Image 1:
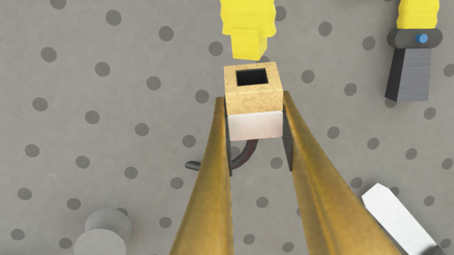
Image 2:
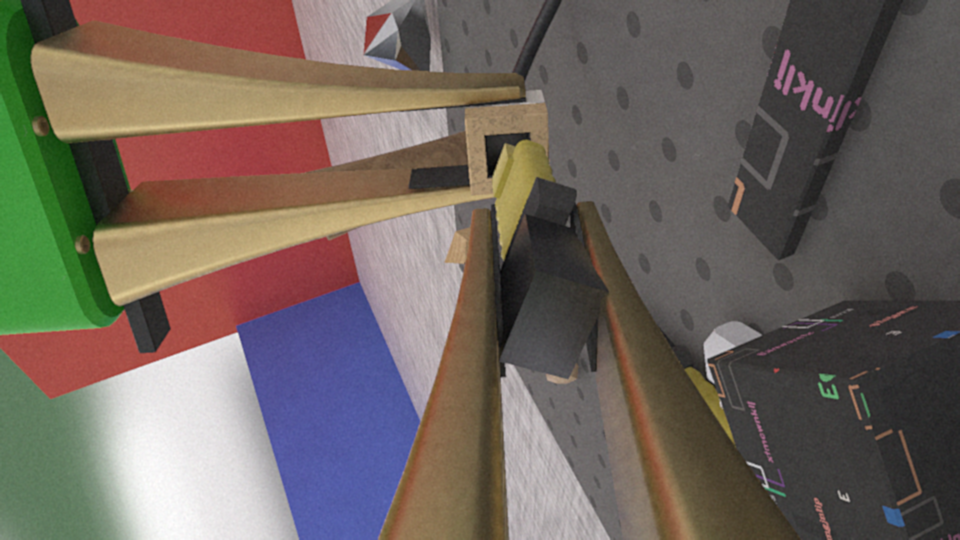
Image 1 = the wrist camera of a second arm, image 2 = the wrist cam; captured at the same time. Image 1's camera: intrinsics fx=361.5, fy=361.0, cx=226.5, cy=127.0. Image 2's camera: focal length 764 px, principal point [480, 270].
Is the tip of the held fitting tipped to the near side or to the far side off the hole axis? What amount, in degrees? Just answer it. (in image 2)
0°
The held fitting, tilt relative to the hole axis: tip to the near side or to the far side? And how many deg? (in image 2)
0°
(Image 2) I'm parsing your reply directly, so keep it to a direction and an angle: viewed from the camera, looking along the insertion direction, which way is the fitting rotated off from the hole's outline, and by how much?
clockwise 23°
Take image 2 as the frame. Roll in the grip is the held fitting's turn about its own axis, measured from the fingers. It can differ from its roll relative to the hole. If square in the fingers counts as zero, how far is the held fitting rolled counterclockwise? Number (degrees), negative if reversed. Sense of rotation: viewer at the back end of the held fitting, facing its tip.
-23
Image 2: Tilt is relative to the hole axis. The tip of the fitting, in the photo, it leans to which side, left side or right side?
left
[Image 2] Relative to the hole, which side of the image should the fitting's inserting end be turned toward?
Right
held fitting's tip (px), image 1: [250, 53]
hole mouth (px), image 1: [251, 76]
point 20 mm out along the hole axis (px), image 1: [249, 28]
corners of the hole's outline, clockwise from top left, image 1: [236, 71], [264, 68], [267, 82], [238, 85]
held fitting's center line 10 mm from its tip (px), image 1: [248, 28]
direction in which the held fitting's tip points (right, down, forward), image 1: [0.10, 0.79, 0.60]
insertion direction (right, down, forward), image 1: [0.09, 0.77, 0.63]
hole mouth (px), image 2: [508, 155]
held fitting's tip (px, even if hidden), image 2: [517, 167]
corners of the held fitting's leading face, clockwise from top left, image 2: [505, 143], [542, 155], [528, 190], [492, 179]
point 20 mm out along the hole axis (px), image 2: [511, 183]
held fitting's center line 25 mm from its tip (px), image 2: [525, 205]
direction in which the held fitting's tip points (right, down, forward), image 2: [-0.03, -0.46, 0.89]
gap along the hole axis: 9.0 mm
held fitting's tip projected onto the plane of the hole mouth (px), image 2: [515, 155]
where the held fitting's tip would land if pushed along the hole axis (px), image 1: [251, 74]
